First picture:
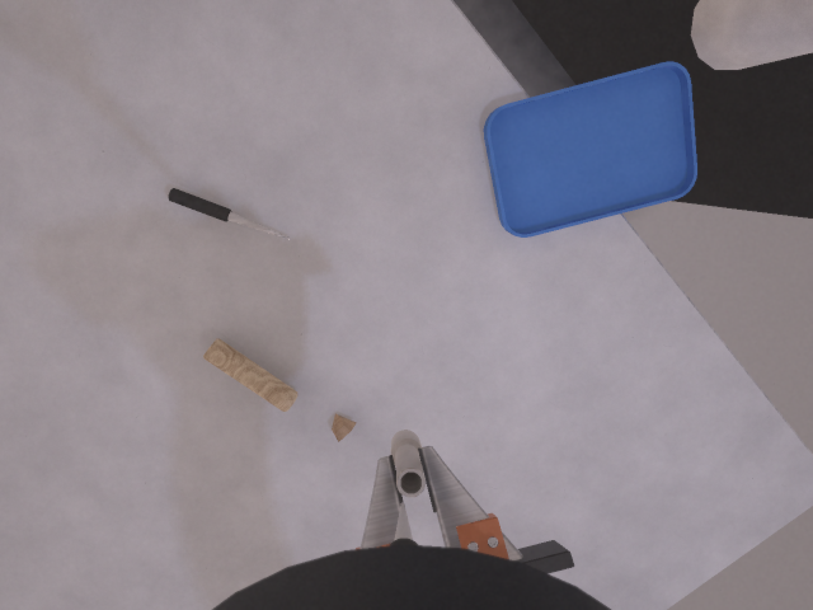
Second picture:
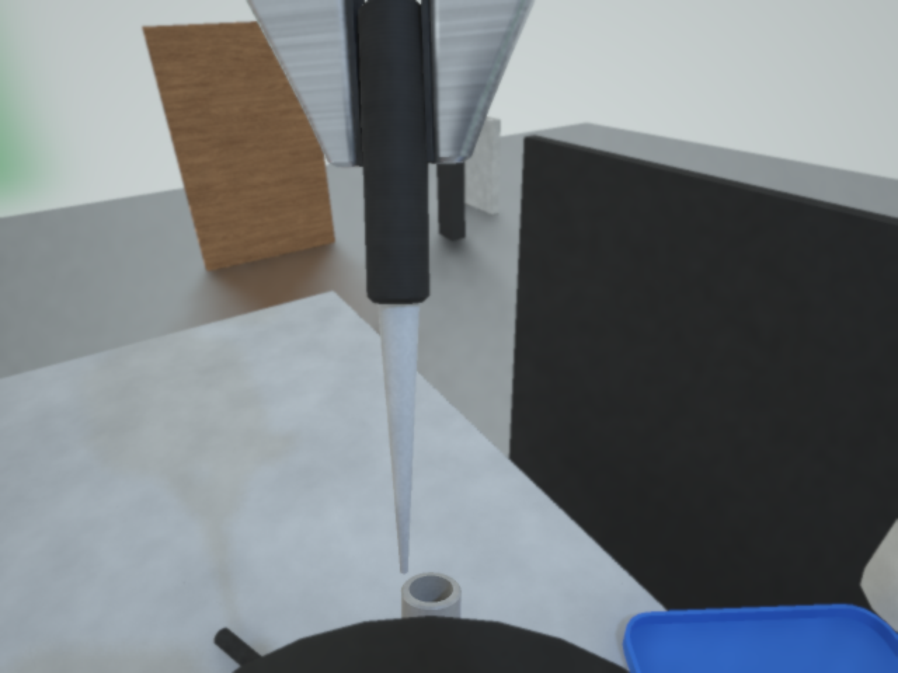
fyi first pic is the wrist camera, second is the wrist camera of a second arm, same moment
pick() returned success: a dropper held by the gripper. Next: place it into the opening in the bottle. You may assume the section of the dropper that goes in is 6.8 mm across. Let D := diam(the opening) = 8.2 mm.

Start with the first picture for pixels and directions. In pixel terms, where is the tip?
(402, 504)
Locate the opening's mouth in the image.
(411, 482)
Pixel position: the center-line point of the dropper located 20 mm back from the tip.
(403, 522)
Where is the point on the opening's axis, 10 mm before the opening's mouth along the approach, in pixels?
(412, 490)
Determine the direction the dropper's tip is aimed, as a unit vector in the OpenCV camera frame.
[0.02, 0.09, 1.00]
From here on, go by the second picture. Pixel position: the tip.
(404, 571)
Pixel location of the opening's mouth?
(431, 588)
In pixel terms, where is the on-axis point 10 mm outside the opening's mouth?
(431, 538)
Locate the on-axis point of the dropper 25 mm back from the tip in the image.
(401, 434)
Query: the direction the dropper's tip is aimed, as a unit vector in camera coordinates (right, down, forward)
[0.01, 0.99, 0.16]
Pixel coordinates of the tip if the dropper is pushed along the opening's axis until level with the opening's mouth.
(404, 605)
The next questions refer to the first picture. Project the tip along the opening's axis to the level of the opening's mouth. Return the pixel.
(402, 499)
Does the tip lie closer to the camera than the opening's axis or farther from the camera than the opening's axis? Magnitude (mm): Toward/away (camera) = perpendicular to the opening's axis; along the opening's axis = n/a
5.6 mm farther
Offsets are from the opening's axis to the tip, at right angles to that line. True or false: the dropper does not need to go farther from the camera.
True
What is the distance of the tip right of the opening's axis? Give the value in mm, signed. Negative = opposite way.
-4.0
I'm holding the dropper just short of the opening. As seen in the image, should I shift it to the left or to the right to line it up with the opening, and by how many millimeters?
To the right, 4.0 mm
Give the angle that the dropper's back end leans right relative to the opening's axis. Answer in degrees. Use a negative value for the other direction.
-1
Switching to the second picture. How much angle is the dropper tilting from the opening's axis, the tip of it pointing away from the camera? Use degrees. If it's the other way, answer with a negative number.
-1
